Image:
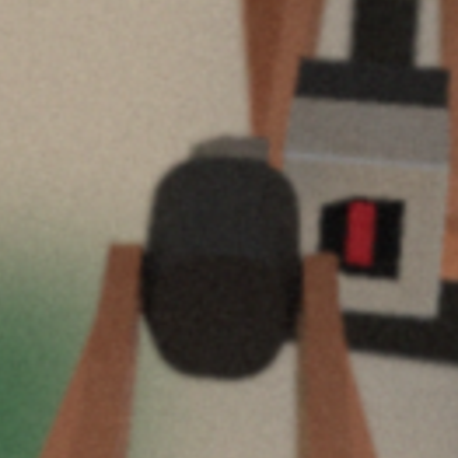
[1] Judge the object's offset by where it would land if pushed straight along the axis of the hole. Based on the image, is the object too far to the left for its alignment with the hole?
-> Yes
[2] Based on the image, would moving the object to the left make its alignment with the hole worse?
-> Yes
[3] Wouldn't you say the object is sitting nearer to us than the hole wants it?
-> Yes
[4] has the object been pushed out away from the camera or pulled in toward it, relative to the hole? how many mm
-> pulled in toward the camera, 5 mm
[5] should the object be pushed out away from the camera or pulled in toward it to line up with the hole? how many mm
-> pushed out away from the camera, 5 mm
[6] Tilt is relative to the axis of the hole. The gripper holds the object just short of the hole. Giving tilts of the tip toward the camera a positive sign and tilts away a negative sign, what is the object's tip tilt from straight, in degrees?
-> -4°
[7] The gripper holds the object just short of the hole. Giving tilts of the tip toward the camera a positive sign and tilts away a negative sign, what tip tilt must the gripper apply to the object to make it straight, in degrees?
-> +4°
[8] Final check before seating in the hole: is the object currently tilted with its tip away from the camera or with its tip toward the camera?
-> It is tilted with its tip 4° away from the camera.
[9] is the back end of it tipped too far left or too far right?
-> right
